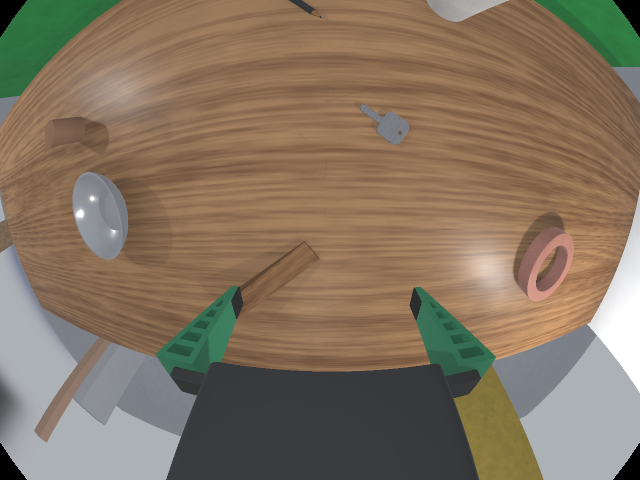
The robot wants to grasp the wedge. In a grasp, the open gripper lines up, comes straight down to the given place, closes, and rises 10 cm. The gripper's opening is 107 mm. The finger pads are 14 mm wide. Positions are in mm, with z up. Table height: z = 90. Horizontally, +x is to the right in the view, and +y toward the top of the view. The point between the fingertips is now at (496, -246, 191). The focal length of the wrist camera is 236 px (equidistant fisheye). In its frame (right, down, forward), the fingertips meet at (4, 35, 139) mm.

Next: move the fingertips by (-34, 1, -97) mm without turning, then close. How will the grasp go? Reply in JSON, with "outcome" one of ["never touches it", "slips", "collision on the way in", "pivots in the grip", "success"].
{"outcome": "never touches it"}

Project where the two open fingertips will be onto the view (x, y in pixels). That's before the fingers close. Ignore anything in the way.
(240, 233) and (346, 234)

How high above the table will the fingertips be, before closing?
4 mm

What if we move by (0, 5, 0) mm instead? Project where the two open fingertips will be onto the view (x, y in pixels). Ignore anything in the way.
(240, 289) and (413, 290)

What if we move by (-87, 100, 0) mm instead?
(109, 151) and (257, 119)
